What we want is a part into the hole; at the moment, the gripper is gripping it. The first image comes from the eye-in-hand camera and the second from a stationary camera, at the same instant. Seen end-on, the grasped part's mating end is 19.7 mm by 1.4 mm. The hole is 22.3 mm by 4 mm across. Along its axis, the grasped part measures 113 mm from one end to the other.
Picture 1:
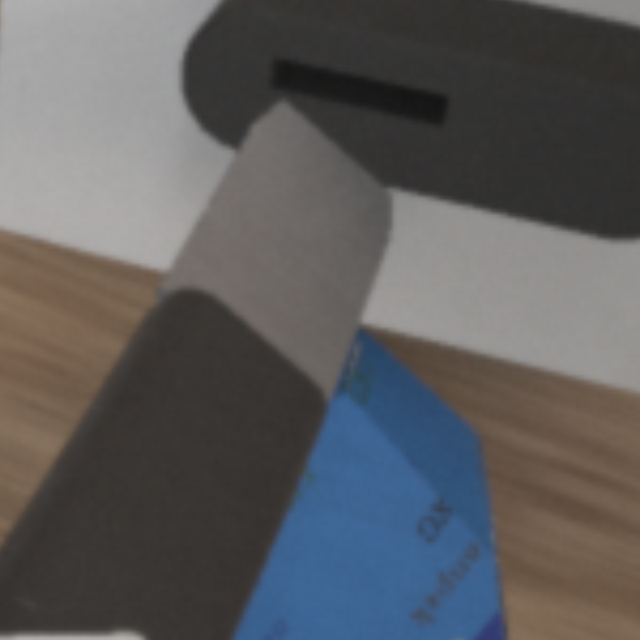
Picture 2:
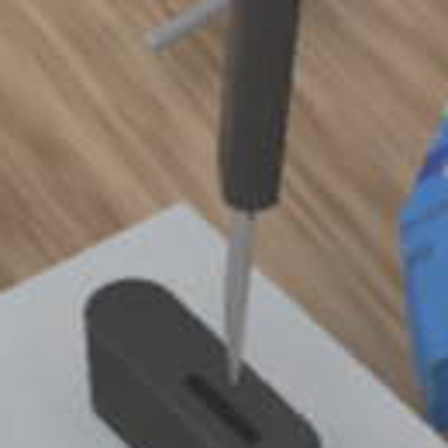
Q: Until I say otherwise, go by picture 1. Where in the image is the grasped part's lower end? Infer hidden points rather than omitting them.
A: (336, 149)

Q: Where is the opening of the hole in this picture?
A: (358, 91)

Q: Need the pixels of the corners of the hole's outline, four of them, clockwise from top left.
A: (273, 57), (449, 96), (443, 127), (268, 87)

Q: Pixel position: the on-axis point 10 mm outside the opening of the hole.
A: (345, 121)

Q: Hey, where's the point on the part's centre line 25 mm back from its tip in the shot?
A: (284, 264)

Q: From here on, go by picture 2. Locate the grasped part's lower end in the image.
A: (229, 354)

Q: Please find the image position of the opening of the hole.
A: (222, 408)

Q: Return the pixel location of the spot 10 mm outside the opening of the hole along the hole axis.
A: (221, 372)

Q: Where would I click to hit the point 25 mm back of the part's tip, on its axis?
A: (239, 256)

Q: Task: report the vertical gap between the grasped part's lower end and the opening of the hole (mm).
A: 13.7

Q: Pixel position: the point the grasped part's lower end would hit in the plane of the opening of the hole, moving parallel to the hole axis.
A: (231, 404)

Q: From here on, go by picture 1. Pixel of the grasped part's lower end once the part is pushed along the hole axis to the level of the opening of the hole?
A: (355, 107)

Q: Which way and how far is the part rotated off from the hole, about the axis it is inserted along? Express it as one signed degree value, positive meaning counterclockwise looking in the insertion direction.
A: -31°

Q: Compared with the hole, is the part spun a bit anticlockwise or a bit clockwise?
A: clockwise

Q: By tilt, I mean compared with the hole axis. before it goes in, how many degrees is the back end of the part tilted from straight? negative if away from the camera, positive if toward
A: -6°

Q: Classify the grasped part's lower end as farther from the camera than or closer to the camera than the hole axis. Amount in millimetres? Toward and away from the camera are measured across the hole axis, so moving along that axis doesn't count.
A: 2.0 mm farther

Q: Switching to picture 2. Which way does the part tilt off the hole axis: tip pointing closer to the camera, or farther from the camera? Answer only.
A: Closer
